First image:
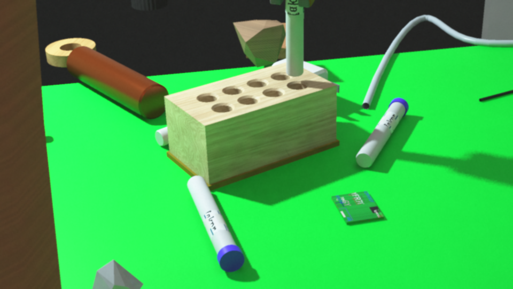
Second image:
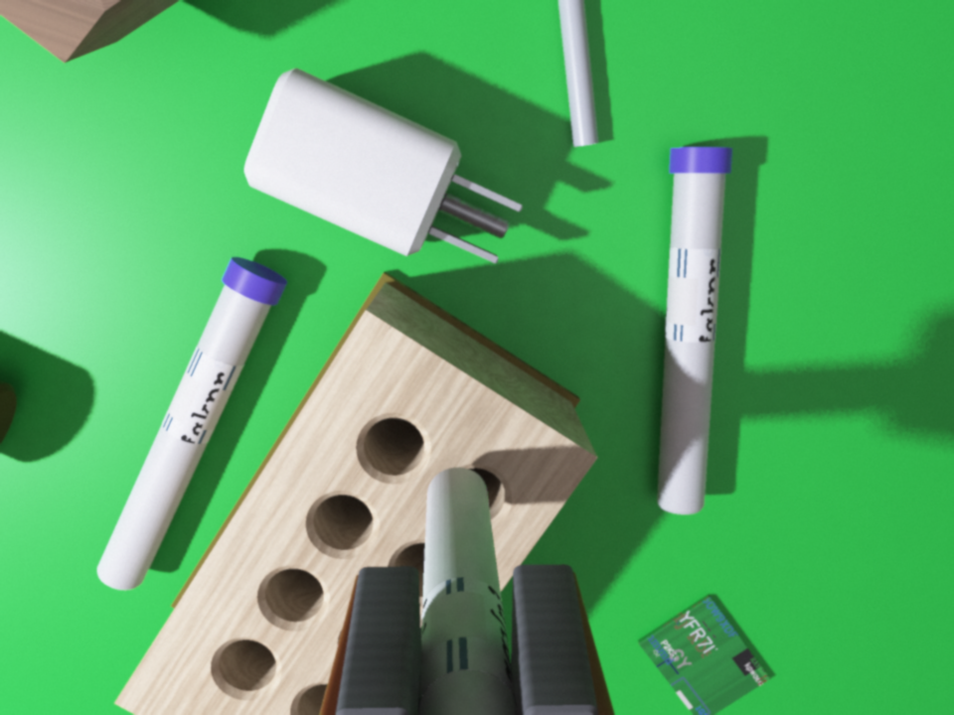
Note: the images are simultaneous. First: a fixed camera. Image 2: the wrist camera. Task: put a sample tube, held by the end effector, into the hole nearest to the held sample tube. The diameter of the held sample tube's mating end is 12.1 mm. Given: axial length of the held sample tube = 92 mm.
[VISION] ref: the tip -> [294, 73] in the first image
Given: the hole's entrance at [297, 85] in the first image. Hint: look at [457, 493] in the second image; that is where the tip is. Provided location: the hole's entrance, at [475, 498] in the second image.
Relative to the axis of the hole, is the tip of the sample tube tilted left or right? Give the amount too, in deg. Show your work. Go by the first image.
Tip at [294, 73]
30 mm back along its center line: [294, 33]
If it were straight, that would be at [294, 32]
The difference has a component of 0.6 px right
At about 1.46 px/mm, that's 0.6 / 1.46 = 0.4 mm
Its back end leans asin(0.4 / 30) = 1° that way, so its tip points left
Final answer: left, 1°
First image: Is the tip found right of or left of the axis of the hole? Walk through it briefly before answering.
Tip at [294, 73], hole at [297, 85]
Gap along the axis ≈ 6.8 mm
Pushed straight in, it lands at [294, 82]
Its miss has a component of 2.8 px left
Scale that way ≈ 1.42 px/mm
Offset = 2.8 / 1.42 = 2.0 mm
Final answer: left
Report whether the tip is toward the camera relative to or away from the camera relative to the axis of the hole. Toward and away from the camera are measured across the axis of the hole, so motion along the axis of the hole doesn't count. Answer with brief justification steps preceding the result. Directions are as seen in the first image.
The first image: tip at [294, 73], hole at [297, 85]
The second image: tip at [457, 493], hole at [475, 498]
Let g be the gap along the axis, d the offset away from the first image's camera, and s the offset to the right in the first image
s ≈ -2.0 mm
In the first image it looks 8.3 mm out along the axis: 0.92 g + 0.4 d = 8.3
In the second image it looks -1.2 mm out along the axis: 0.38 g - 0.87 d - 0.31 s = -1.2
Solving: g = 6.8 mm, d = 5.1 mm
Final answer: away
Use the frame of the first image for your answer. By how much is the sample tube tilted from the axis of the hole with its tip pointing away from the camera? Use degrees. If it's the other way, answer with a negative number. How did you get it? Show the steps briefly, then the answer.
If it were straight, the sample tube would be seen about 67° from end-on
It's seen about 65° from end-on
Its back end leans 67 - 65 = 2° toward the camera, so its tip points away from the camera
Final answer: 2
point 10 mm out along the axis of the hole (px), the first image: [297, 72]
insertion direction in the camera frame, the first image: [0.04, 0.89, 0.46]
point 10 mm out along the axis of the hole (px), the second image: [475, 517]
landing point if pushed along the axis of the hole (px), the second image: [457, 481]
